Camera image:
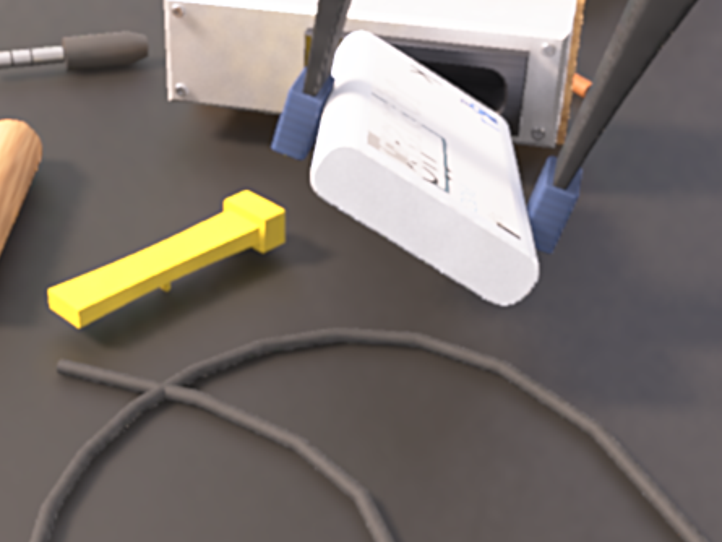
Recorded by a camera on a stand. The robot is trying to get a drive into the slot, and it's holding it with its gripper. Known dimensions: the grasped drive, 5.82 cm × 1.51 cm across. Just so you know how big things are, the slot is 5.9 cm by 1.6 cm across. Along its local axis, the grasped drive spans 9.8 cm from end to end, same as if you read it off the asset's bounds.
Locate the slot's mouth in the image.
(410, 85)

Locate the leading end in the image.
(422, 96)

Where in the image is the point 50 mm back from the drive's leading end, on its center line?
(423, 153)

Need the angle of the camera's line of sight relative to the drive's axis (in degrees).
18°

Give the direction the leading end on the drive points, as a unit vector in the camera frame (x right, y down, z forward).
[0.10, -0.40, 0.91]

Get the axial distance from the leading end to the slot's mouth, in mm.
15 mm

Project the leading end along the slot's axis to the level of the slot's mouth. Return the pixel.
(430, 77)

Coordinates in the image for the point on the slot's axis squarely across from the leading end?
(401, 104)

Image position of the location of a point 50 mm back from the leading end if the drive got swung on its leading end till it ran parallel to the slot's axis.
(390, 168)

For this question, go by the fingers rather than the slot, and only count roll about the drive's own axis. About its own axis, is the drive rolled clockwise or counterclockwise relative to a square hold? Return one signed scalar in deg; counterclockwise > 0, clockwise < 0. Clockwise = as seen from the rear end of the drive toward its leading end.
-15

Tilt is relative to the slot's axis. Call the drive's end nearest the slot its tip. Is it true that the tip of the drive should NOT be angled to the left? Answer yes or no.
yes

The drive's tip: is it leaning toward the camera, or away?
away

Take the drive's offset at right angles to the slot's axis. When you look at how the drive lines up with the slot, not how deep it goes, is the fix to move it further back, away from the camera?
Yes

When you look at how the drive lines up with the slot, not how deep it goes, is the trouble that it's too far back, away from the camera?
No

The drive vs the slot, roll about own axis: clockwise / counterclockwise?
clockwise

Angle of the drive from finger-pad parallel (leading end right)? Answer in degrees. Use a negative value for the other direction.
-8
